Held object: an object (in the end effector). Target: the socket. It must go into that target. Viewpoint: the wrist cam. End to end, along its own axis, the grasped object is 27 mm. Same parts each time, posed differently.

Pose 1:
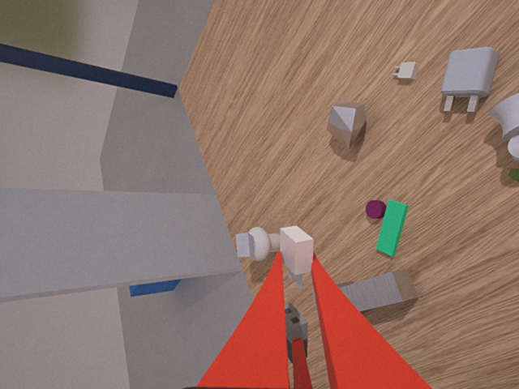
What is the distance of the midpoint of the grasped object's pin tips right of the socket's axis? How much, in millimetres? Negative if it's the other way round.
2.3
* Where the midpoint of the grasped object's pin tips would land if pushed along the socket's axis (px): (295, 319)
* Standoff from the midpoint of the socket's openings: 22.6 mm

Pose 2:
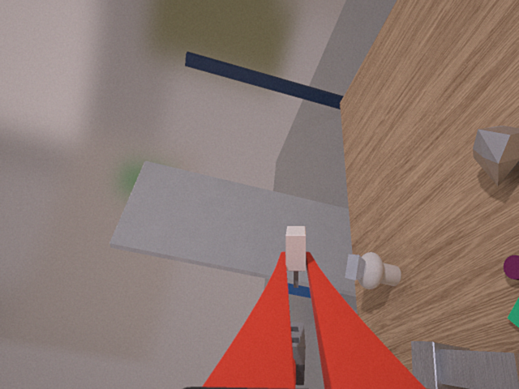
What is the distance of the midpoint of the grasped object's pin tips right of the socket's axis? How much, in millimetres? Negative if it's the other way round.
-0.1
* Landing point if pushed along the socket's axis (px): (294, 329)
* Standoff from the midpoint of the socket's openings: 27.2 mm

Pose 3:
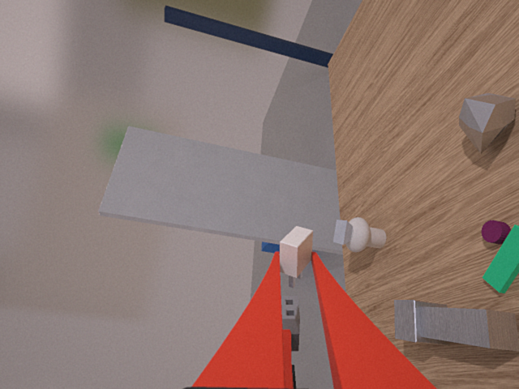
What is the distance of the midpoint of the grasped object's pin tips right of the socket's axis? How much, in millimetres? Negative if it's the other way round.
2.6
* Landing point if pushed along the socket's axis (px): (294, 315)
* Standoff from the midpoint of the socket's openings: 22.4 mm

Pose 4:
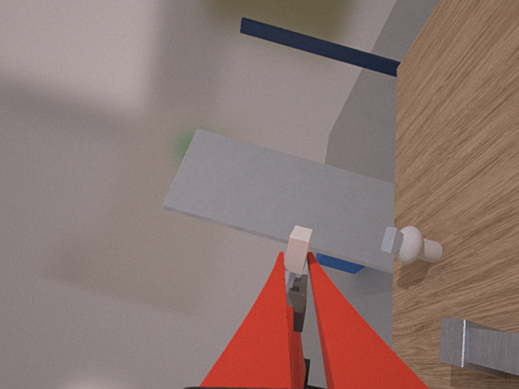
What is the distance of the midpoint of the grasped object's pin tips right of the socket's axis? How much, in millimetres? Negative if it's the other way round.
-2.6
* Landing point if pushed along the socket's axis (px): (291, 290)
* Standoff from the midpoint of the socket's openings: 4.8 mm

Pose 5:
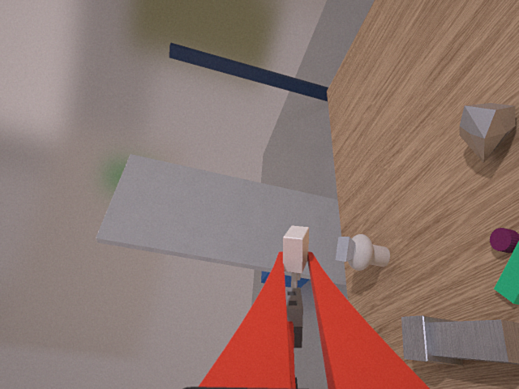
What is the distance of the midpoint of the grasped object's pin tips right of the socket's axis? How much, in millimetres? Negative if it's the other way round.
1.7
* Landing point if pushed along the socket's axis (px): (295, 298)
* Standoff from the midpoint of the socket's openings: 9.1 mm

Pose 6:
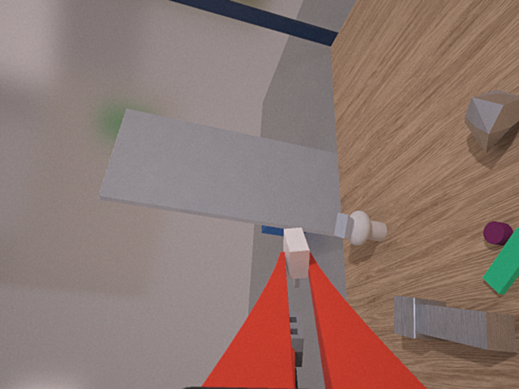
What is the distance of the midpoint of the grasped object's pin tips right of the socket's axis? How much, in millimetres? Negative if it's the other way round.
-0.2
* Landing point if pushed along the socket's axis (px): (293, 325)
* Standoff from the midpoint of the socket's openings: 32.3 mm

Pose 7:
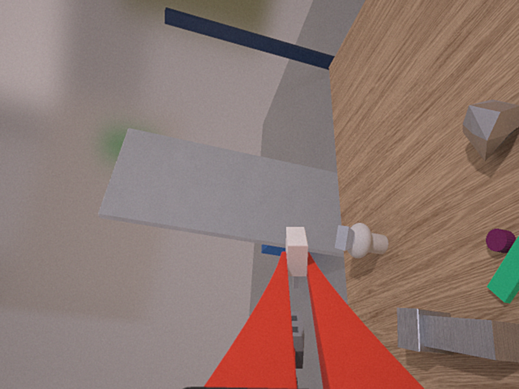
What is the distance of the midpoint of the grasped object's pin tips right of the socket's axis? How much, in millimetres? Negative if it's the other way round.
0.0
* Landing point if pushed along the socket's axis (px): (293, 323)
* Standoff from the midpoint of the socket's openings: 27.3 mm

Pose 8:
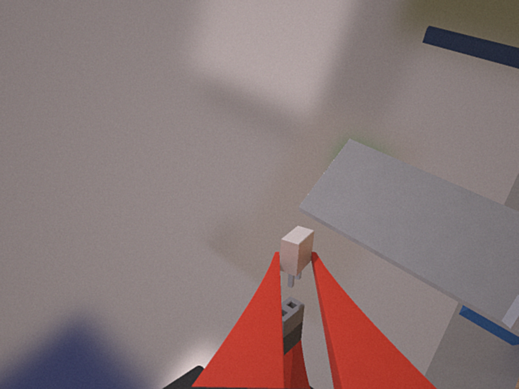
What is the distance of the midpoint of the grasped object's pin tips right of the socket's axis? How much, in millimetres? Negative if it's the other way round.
2.5
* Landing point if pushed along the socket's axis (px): (292, 308)
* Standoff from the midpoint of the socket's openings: 16.3 mm
